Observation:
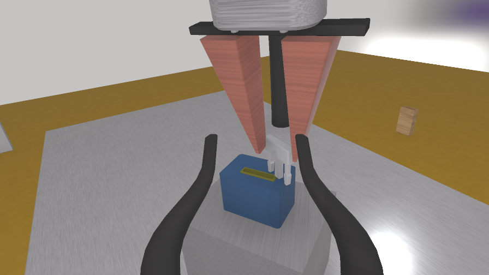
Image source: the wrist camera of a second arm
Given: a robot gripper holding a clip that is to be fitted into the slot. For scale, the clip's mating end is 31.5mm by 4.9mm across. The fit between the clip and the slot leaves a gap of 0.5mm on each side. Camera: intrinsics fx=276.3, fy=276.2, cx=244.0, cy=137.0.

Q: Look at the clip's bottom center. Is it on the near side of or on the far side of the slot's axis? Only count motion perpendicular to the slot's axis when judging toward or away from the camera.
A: near side
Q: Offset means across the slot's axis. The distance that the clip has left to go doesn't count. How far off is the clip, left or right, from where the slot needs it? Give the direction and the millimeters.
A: 19.2 mm right
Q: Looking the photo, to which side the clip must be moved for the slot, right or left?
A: Left
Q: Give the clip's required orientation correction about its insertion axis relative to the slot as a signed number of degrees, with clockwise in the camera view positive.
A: -30°
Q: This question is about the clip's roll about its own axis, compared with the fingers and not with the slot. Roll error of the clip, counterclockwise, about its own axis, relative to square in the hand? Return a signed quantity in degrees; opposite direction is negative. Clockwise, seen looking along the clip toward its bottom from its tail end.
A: -30
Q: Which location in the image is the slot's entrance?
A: [258, 173]
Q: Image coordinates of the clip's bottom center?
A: [279, 177]
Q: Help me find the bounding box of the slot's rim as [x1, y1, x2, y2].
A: [242, 168, 275, 179]
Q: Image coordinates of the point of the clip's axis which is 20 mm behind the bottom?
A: [278, 158]
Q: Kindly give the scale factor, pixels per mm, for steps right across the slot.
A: 1.0
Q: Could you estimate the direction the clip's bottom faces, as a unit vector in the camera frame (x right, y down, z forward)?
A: [0.06, 0.89, 0.45]
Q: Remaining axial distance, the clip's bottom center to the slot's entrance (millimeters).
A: 0.2 mm
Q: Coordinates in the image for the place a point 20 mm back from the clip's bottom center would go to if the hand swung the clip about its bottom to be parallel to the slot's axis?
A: [278, 158]
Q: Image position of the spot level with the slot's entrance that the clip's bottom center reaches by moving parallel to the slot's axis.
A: [279, 177]
